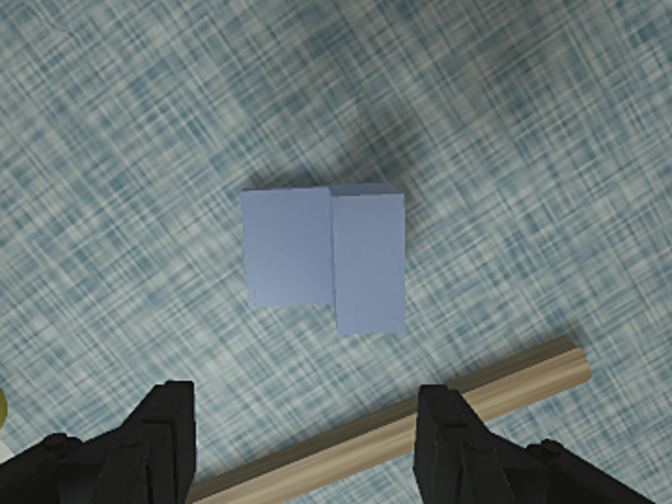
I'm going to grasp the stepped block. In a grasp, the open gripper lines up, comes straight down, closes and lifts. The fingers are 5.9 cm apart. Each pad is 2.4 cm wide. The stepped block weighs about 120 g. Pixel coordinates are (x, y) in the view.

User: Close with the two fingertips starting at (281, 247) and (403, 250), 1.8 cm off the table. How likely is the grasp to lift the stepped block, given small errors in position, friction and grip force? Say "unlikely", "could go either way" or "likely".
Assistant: likely
